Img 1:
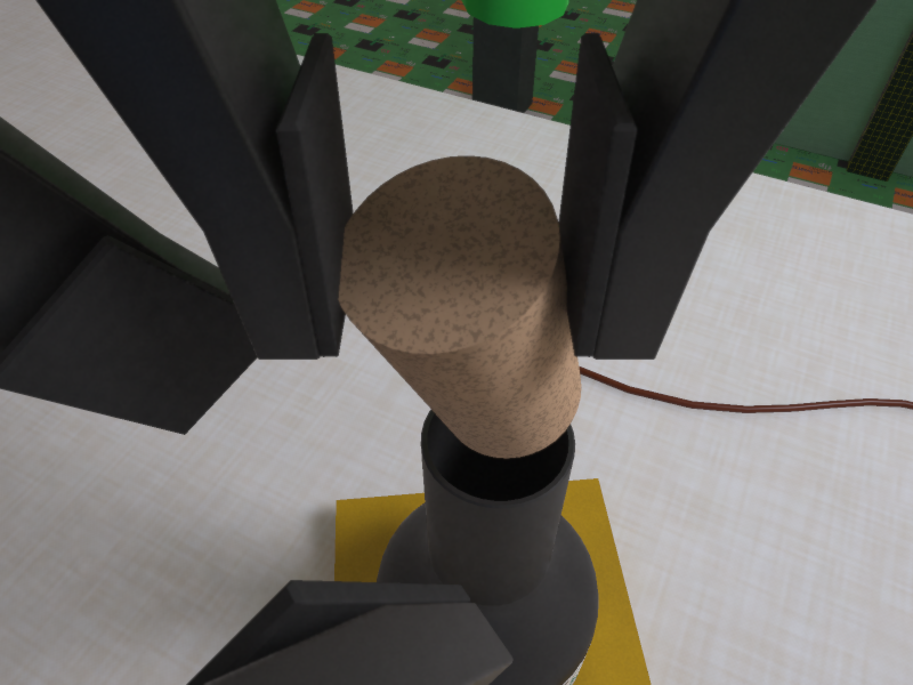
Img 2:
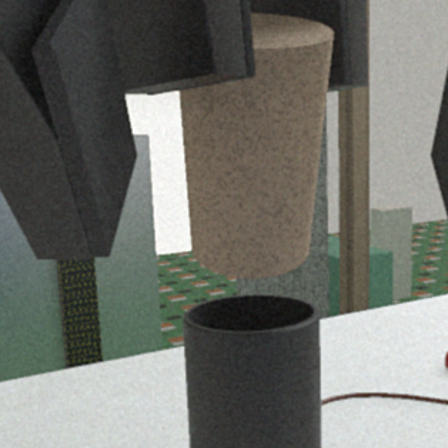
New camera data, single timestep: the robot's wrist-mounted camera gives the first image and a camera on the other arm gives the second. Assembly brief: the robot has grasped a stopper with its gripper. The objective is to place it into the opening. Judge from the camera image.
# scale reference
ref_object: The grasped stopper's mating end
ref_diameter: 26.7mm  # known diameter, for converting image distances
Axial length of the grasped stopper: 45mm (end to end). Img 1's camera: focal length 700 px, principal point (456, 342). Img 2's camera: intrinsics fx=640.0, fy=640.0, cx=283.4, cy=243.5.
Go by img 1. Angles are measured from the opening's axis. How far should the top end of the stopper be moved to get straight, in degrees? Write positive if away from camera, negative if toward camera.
+16°

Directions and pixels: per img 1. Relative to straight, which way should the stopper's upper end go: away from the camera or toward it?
Its upper end should go away from the camera.

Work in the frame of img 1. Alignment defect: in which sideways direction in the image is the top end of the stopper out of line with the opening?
Left

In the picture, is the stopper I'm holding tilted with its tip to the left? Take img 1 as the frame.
No

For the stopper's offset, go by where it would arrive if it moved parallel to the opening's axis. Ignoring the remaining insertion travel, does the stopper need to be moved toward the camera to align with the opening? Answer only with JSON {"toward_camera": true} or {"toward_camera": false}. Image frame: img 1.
{"toward_camera": true}

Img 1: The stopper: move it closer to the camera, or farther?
Closer

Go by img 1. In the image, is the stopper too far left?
No

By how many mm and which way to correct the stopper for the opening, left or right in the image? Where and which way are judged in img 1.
1.4 mm left

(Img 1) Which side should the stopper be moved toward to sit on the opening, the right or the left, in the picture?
left
